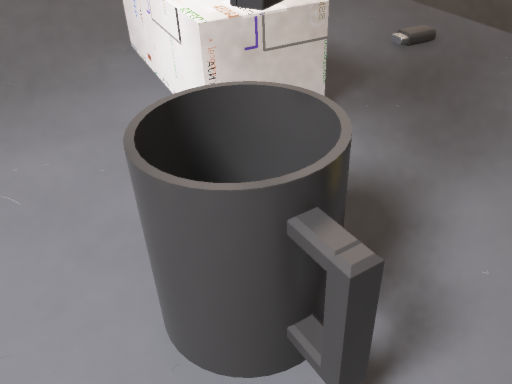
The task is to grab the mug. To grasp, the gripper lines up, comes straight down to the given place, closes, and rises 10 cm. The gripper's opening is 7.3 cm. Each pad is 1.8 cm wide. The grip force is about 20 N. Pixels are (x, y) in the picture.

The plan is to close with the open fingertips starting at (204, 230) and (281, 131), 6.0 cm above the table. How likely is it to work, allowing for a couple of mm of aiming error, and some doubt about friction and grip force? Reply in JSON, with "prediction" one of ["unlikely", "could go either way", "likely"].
{"prediction": "unlikely"}
